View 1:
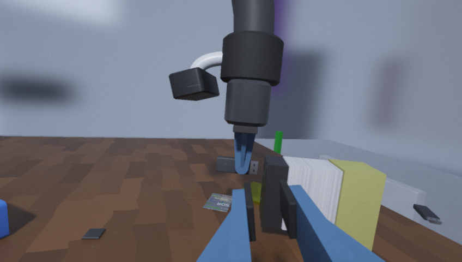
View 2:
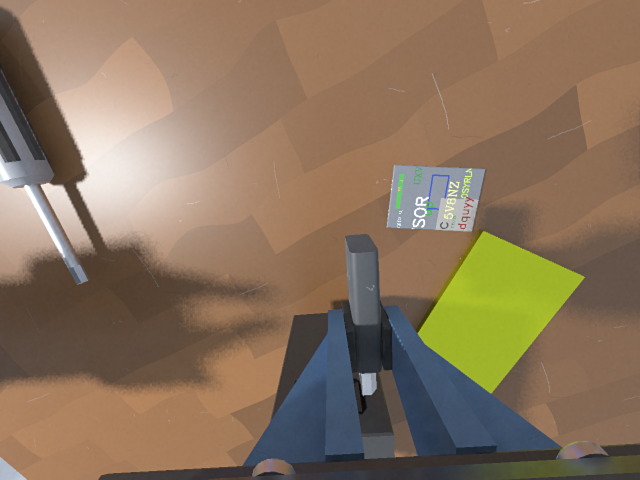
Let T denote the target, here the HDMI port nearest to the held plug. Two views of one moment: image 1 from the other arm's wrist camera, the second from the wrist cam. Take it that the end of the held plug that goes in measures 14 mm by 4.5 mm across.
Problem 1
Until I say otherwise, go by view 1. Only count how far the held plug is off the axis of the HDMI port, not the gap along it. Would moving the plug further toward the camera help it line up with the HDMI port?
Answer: Yes

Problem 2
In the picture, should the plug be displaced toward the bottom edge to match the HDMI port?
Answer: Yes

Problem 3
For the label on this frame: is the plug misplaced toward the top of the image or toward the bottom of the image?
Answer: Top
